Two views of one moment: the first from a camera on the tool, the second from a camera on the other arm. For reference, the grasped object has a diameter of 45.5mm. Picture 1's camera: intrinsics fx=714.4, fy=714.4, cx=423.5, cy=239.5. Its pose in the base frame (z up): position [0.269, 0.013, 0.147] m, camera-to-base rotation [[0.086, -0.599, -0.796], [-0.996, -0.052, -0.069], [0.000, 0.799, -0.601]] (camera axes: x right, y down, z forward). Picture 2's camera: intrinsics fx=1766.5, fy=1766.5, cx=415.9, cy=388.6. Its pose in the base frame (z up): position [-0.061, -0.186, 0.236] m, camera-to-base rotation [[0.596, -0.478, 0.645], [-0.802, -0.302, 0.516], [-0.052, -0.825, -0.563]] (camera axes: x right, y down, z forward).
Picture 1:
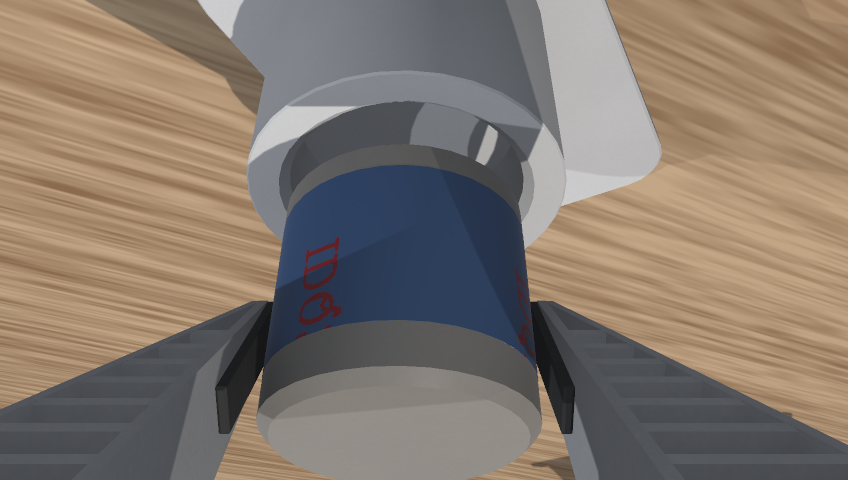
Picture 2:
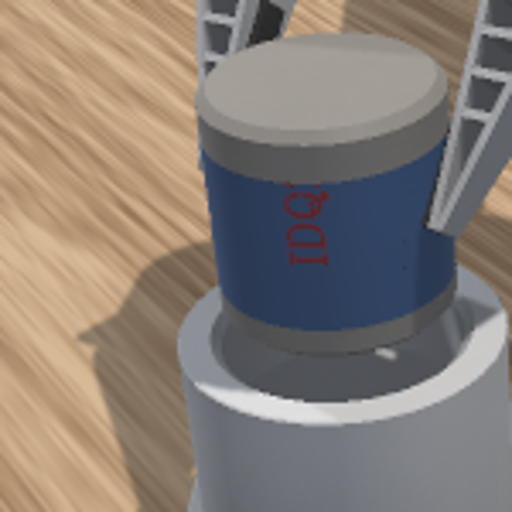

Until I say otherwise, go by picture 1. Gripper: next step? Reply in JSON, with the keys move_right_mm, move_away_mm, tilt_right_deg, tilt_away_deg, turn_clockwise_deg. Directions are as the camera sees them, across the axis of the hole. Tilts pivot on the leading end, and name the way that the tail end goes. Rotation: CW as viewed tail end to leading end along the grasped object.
{"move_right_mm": 0.4, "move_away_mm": 0.7, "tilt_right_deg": 0, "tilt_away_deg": 0, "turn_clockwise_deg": 0}

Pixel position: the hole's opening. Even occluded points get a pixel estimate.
(407, 196)

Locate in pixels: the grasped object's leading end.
(404, 218)

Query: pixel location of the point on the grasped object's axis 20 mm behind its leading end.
(402, 304)

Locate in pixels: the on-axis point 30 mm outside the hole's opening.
(404, 324)

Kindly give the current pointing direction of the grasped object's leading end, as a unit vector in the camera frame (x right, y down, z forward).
[0.00, -0.80, 0.60]

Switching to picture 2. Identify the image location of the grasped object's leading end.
(340, 297)

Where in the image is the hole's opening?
(342, 327)

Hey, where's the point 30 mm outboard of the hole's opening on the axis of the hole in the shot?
(330, 190)

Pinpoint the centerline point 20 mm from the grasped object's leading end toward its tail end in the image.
(331, 206)

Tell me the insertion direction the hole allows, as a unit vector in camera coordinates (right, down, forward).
[0.05, 0.82, 0.56]

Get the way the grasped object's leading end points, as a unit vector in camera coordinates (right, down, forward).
[0.05, 0.83, 0.56]

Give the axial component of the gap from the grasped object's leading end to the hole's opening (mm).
6.2

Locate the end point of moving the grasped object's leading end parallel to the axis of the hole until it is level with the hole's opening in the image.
(342, 324)

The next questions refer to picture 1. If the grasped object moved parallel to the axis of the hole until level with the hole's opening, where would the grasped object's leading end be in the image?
(404, 194)
